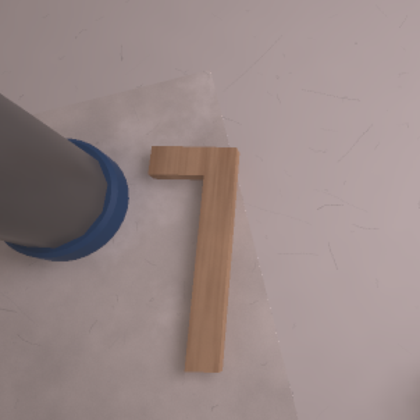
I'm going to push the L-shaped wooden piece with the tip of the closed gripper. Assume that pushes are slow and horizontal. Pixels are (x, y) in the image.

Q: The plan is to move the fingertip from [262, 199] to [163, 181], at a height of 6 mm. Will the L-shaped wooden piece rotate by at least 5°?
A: Yes.
